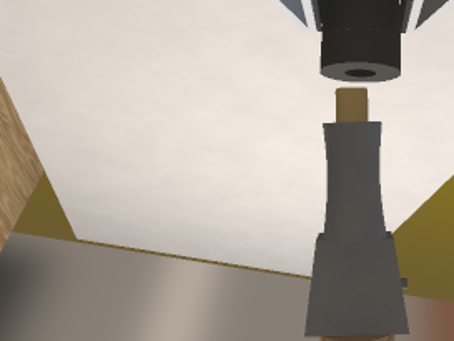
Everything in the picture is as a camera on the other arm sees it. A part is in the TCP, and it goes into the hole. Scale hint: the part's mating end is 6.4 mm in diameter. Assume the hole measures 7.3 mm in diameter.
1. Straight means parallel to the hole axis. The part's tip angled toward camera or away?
toward

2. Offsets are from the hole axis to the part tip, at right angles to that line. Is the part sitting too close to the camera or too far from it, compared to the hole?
Too close

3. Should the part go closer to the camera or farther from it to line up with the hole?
Farther

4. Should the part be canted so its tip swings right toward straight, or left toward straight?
Right

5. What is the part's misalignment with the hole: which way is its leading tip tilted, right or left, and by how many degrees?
Left, 2.9 degrees

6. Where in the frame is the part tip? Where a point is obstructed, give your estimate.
(351, 88)

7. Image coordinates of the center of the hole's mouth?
(360, 73)

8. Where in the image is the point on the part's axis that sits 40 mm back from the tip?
(356, 320)

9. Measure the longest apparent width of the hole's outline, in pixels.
32 px

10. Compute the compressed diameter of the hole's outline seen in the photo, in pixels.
8 px

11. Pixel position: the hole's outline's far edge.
(360, 77)

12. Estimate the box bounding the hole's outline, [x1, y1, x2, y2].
[344, 69, 376, 77]

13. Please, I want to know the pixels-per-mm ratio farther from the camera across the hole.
1.1

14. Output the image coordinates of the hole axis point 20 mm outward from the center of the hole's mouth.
(358, 165)

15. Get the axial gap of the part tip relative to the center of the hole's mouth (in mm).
6.4 mm

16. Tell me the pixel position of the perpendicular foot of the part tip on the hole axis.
(359, 101)

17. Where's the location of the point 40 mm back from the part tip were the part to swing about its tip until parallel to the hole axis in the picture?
(344, 328)

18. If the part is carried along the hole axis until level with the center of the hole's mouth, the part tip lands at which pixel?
(352, 56)
